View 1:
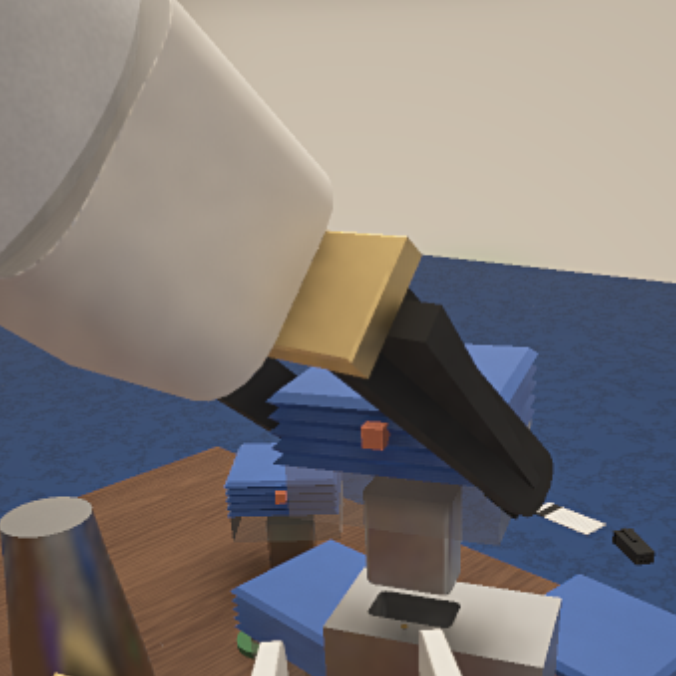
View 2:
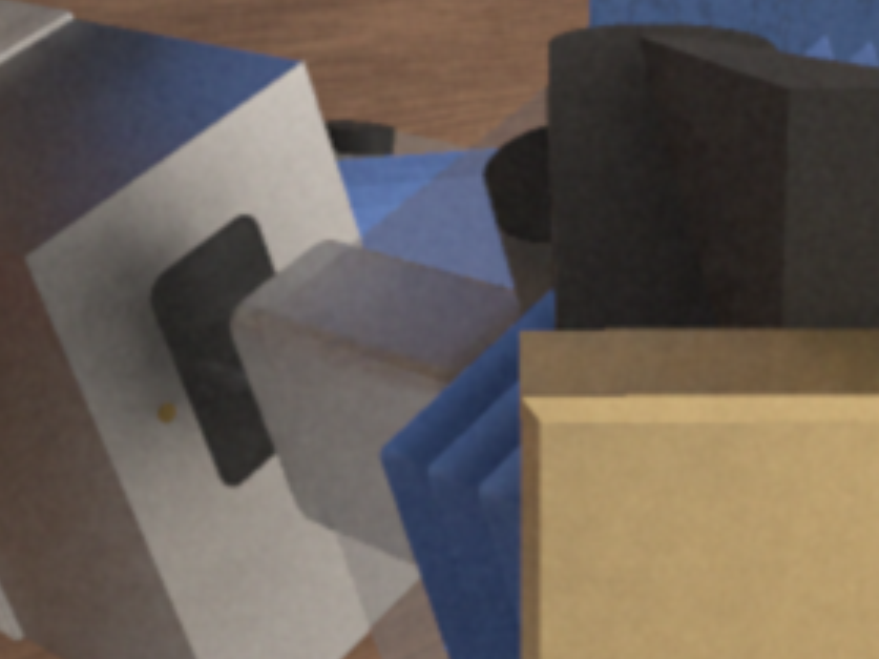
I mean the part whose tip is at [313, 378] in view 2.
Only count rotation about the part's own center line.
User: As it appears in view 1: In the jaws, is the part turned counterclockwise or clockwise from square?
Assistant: Counterclockwise
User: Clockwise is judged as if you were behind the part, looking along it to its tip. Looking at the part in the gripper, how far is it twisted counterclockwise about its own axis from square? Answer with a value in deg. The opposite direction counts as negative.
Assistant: 20
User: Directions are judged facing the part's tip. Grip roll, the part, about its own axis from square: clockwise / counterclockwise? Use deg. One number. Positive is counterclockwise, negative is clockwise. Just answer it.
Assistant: -20
